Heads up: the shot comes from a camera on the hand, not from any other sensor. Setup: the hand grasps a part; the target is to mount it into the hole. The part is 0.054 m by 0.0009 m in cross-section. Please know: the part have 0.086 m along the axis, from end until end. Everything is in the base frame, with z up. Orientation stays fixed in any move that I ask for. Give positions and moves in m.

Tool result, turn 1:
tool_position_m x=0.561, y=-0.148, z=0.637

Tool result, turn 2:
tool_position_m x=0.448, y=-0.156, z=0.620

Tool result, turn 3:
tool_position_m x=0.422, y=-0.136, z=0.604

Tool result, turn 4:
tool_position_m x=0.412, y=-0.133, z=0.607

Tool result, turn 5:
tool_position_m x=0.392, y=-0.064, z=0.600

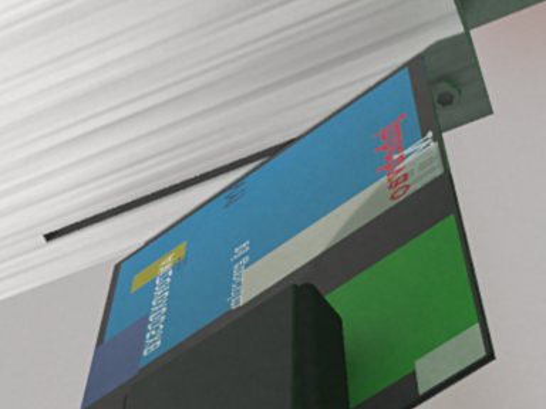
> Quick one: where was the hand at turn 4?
x=0.412, y=-0.133, z=0.607
